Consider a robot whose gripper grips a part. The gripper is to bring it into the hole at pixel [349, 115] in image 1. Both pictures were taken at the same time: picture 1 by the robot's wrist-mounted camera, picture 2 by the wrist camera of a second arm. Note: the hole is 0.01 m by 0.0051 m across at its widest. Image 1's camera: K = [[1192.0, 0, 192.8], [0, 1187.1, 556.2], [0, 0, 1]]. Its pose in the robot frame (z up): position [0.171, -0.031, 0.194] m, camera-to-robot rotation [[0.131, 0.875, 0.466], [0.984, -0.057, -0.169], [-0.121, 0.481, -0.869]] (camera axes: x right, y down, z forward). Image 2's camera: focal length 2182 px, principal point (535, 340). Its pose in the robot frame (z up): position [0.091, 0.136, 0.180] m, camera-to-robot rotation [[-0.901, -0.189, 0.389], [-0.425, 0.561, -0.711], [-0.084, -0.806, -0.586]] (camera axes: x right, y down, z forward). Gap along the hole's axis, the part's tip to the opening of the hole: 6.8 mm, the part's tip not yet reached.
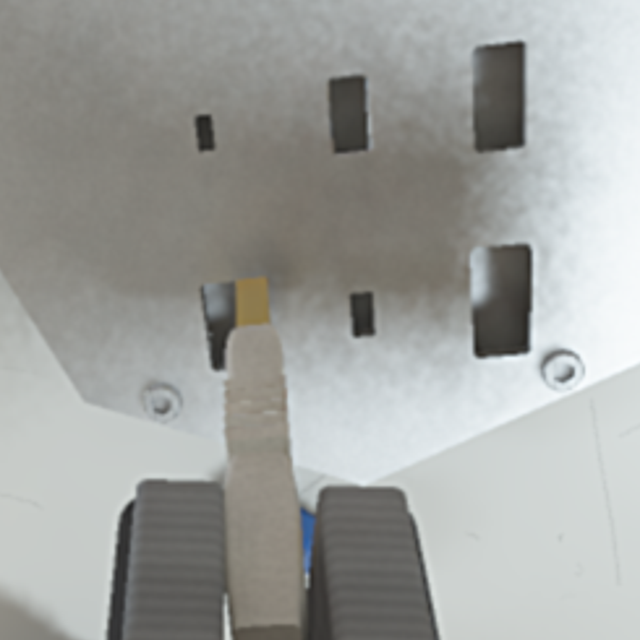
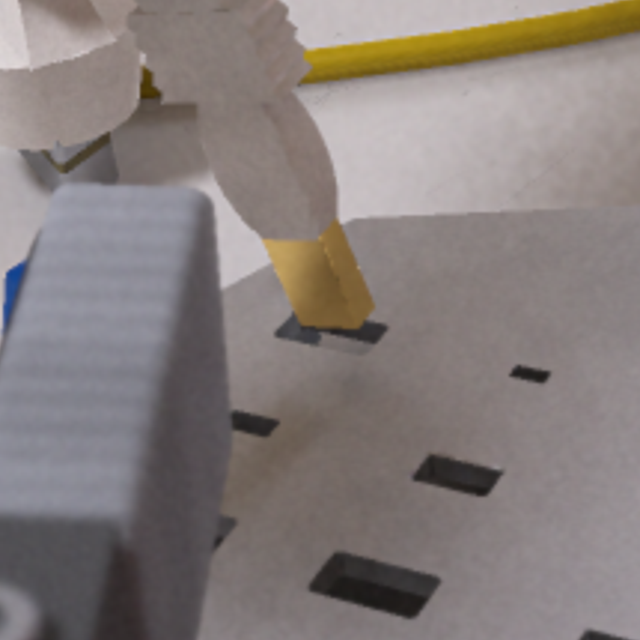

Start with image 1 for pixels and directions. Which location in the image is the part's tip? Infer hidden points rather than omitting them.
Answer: (253, 306)

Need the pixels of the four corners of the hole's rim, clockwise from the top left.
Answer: (328, 80), (365, 75), (369, 150), (333, 154)

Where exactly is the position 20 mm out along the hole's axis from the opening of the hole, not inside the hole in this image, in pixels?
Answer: (348, 141)

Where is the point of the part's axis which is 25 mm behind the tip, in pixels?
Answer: (258, 398)

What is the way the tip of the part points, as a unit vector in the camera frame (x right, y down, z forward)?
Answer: [0.02, -0.64, 0.76]

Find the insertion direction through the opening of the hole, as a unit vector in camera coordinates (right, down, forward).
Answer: [0.12, -0.48, 0.87]

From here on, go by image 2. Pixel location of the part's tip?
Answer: (338, 316)

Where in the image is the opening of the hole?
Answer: (456, 473)

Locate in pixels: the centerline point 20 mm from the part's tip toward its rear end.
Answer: (280, 185)

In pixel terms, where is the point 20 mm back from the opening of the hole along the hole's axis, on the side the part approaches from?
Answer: (438, 336)

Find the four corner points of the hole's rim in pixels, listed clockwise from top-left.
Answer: (429, 451), (503, 469), (484, 495), (409, 477)

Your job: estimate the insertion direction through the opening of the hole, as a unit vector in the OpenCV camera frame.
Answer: [0.08, 0.81, 0.59]

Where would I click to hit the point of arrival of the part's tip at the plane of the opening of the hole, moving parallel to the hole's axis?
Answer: (345, 360)

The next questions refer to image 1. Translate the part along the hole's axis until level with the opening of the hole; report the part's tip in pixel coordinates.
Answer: (257, 292)

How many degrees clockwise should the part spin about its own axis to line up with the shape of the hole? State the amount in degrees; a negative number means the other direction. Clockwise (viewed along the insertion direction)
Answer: -2

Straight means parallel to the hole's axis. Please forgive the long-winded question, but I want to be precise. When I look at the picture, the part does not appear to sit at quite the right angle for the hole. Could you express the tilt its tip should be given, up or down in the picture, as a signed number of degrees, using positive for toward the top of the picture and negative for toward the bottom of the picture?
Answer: -11°

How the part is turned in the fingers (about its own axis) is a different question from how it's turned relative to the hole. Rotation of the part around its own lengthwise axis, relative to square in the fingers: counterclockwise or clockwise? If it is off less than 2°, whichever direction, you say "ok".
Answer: Counterclockwise

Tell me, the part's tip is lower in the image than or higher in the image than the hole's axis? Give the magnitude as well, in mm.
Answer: Lower, 25.6 mm

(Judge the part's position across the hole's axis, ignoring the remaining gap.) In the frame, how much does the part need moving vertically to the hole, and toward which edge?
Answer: 25.6 mm, toward the top edge

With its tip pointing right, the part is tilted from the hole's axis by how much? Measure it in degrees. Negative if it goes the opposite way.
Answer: -6

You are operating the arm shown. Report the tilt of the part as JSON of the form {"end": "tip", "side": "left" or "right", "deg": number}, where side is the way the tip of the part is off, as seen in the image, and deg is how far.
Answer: {"end": "tip", "side": "left", "deg": 6}

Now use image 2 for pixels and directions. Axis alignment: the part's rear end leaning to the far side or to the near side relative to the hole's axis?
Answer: Far side

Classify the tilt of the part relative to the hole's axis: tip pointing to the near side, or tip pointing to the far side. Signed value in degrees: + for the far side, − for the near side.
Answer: -3
